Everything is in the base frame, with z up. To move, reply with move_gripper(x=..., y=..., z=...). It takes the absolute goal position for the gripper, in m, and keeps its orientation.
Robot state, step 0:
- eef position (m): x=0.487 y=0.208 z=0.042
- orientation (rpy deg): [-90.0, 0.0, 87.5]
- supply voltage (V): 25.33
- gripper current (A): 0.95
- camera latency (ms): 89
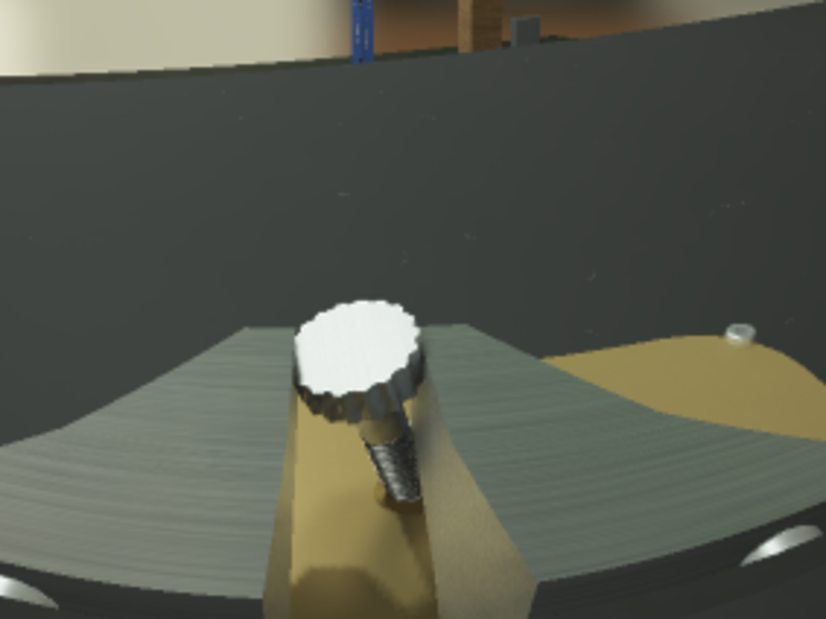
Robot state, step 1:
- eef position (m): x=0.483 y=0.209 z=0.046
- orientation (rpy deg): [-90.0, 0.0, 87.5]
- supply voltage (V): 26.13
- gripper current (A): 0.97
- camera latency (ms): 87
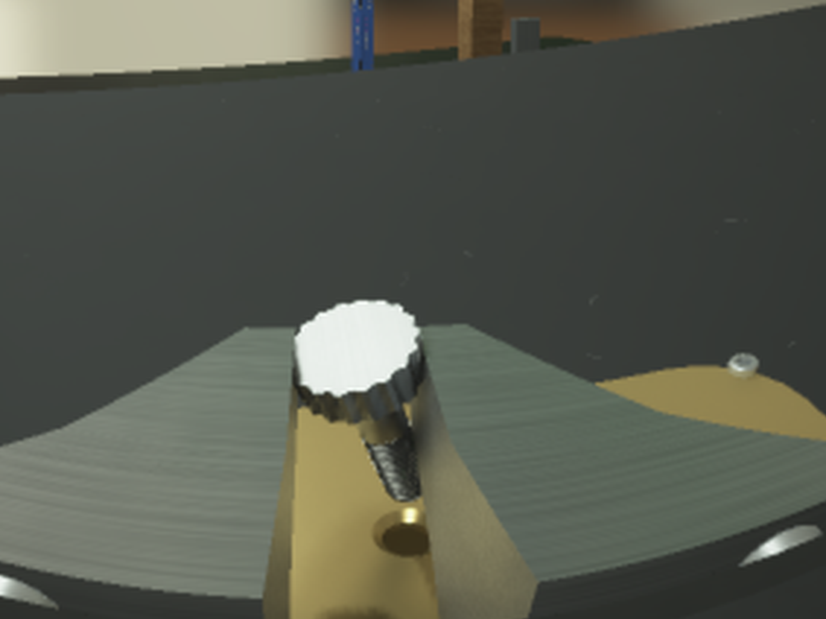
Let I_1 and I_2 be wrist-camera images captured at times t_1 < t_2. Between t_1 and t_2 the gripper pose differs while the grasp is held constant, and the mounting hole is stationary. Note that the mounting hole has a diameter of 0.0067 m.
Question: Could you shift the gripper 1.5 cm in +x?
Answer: move_gripper(x=0.498, y=0.209, z=0.046)

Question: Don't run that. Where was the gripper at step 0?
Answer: x=0.487 y=0.208 z=0.042
